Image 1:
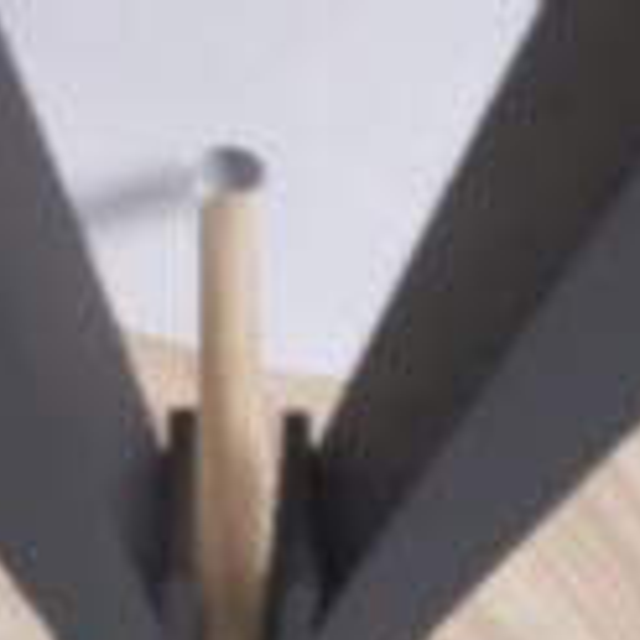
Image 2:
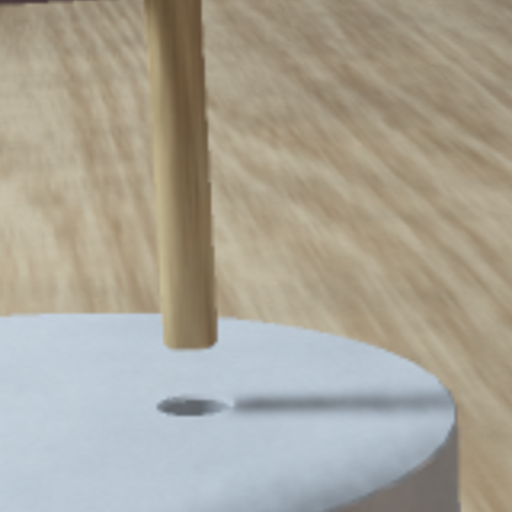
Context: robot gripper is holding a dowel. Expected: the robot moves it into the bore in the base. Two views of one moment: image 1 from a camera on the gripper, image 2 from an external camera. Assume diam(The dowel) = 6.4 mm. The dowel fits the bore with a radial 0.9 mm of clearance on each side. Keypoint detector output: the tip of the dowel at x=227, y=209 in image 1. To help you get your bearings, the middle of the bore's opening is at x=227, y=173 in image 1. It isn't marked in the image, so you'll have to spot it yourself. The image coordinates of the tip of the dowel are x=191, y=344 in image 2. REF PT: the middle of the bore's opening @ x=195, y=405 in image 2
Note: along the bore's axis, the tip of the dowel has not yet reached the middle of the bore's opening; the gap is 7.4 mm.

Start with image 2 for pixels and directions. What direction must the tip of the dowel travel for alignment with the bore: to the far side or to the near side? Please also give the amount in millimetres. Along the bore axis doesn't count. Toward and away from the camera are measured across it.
0 mm
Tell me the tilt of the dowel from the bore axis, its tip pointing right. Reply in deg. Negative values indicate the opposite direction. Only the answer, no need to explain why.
0.1
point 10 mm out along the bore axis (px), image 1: x=228, y=227
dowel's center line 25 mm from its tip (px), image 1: x=228, y=363
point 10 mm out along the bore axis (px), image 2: x=191, y=321
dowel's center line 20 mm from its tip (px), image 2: x=181, y=174
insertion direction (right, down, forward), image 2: [0.06, 0.96, 0.29]
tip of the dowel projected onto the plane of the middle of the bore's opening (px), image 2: x=194, y=406
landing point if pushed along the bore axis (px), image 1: x=226, y=170
